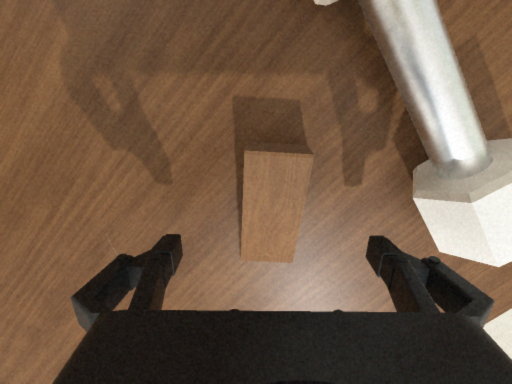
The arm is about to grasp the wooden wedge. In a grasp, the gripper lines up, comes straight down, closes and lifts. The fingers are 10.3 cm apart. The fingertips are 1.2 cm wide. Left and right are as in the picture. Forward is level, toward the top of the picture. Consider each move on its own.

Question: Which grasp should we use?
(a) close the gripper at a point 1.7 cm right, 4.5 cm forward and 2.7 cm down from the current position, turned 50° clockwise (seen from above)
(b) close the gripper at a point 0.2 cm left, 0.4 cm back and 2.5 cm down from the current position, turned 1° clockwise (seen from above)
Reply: (b)
